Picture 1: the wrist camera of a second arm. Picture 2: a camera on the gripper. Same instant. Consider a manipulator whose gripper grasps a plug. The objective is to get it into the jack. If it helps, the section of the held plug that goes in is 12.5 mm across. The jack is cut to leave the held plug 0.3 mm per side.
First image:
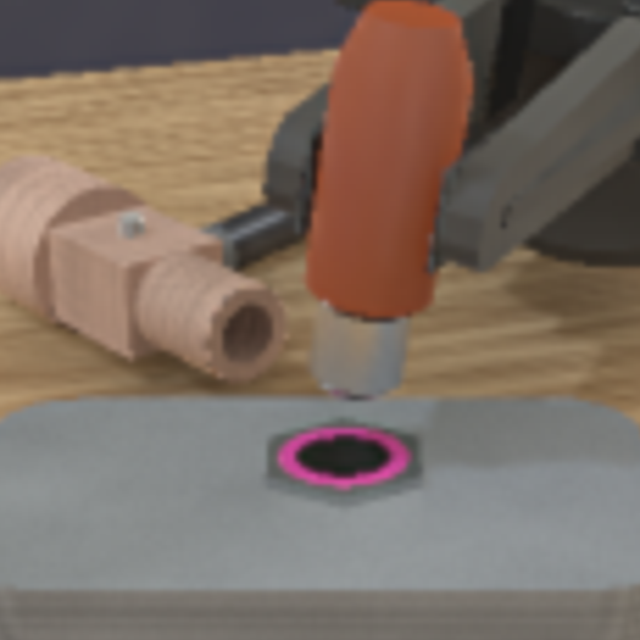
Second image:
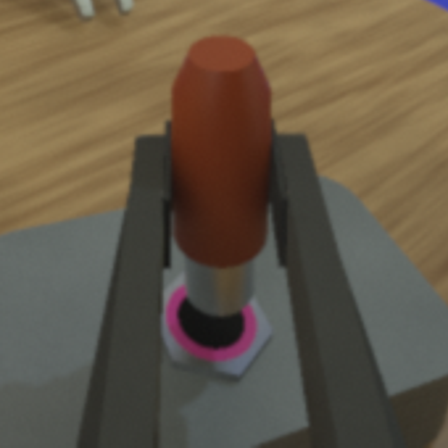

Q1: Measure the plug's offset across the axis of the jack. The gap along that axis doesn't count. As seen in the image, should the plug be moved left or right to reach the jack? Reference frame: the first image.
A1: Left

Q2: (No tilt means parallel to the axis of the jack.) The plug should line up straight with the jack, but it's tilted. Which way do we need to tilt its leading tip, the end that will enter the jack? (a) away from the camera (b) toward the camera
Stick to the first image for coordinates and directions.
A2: b

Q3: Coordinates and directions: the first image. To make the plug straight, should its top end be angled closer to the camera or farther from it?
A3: It should be angled farther from the camera.

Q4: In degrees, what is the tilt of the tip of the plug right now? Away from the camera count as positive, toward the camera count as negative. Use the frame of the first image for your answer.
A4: +3°

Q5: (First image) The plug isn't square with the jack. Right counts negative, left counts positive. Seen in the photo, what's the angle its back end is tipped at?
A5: -8°

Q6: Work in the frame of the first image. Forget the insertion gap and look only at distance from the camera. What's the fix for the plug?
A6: Move it toward the camera.
